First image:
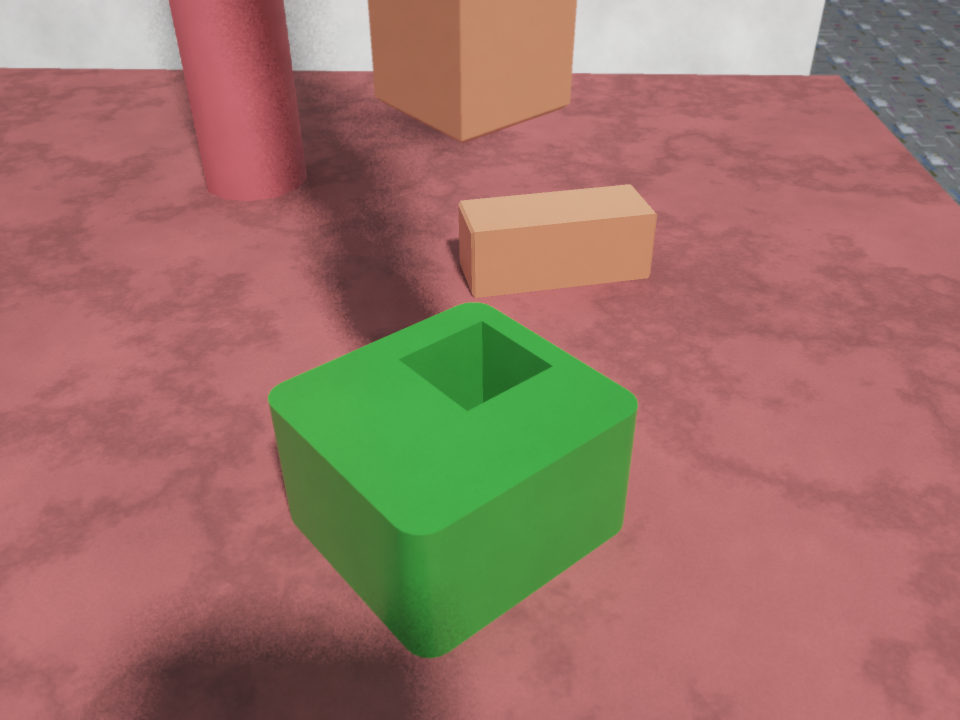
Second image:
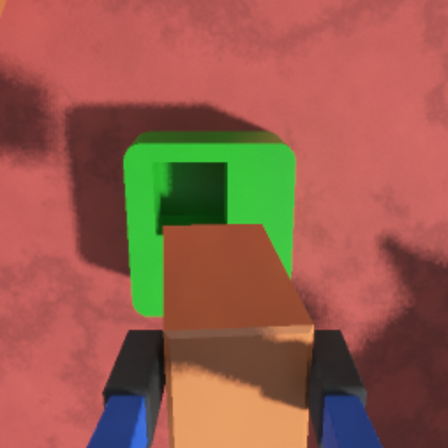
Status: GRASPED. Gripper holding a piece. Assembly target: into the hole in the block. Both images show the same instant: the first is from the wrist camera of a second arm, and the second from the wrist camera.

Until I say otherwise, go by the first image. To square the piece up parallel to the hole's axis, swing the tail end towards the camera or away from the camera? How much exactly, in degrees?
away, 3.3°

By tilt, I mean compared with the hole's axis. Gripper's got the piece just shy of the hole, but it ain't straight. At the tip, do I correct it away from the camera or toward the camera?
Toward

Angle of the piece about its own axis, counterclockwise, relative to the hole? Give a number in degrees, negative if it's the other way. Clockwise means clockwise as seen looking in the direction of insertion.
0.2

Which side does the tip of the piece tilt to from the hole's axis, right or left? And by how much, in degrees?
left, 0.7°

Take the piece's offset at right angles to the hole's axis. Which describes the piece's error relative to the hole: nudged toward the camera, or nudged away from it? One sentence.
It's nudged toward the camera.

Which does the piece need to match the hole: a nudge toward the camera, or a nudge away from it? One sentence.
It needs a nudge away from the camera.
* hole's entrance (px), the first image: (475, 362)
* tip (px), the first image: (471, 105)
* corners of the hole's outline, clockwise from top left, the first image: (398, 359), (482, 320), (553, 366), (467, 411)
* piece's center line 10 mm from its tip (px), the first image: (471, 58)
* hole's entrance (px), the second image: (190, 199)
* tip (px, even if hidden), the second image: (213, 270)
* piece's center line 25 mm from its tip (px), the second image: (219, 300)
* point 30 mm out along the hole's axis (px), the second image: (189, 216)
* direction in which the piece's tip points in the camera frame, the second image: [-0.10, -0.42, 0.90]
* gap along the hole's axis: 74.1 mm
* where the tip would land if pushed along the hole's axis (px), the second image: (210, 214)
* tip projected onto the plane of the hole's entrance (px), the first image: (476, 384)

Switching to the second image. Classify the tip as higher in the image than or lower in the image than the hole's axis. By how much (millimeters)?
lower, 6.2 mm

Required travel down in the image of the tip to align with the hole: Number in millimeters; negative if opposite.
-6.2
